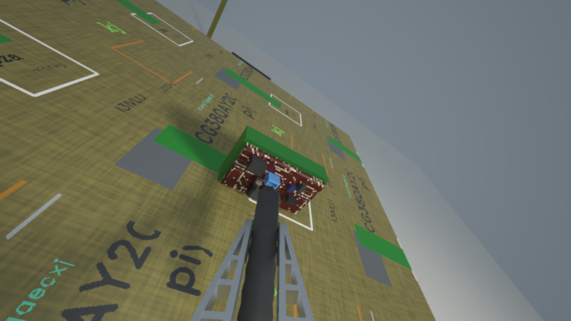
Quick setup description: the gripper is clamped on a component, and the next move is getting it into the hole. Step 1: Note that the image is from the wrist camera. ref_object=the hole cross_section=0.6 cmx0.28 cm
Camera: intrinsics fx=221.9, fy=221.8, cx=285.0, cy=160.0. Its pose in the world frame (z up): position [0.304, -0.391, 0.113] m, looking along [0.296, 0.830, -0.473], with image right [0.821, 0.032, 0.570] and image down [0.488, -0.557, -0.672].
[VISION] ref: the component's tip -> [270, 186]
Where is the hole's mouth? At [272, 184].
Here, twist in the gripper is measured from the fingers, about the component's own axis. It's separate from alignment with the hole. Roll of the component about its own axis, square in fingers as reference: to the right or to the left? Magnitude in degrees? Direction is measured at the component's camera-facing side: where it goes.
Hard to tell from this view: probably between 14° left and 27° right. A closer look or another angle would help.
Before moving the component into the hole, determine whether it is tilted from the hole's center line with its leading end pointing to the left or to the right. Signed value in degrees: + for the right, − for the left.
5
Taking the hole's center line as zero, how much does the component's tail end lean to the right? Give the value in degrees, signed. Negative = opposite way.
-5
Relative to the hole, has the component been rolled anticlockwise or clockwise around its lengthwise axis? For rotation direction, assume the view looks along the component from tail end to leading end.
anticlockwise
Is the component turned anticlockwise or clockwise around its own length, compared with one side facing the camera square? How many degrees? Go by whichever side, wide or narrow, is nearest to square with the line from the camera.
Hard to tell from this view: probably between 10° clockwise and 31° anticlockwise. A closer look or another angle would help.
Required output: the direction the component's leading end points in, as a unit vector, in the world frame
[-0.04, 1.00, 0.05]
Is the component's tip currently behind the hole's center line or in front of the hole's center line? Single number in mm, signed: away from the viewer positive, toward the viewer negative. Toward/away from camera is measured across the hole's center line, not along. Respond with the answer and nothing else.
0.5
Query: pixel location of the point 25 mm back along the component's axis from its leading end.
[266, 217]
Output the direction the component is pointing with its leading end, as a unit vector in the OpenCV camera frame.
[0.03, -0.61, 0.79]
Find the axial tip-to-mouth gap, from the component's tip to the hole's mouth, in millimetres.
1.3
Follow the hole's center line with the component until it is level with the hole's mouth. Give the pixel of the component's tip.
[270, 185]
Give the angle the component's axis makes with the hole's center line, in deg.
5
